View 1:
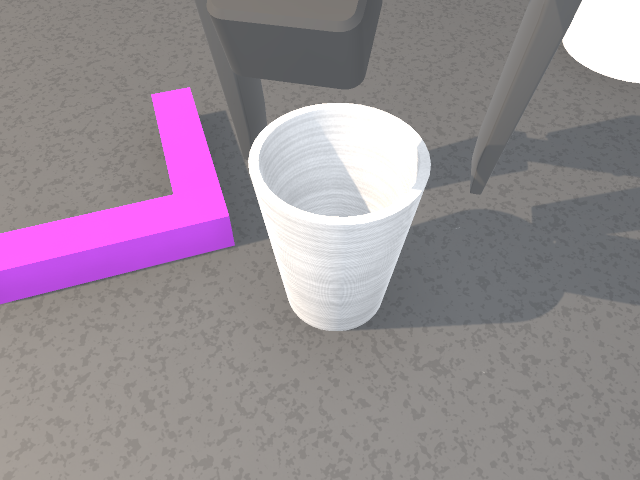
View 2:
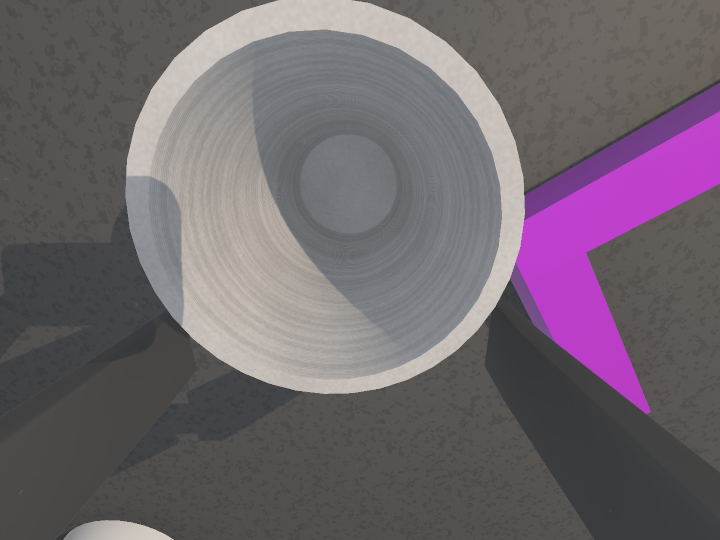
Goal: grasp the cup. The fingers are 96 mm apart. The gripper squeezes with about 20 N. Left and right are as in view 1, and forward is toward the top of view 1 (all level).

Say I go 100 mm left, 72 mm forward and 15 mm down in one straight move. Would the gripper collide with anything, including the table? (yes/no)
no
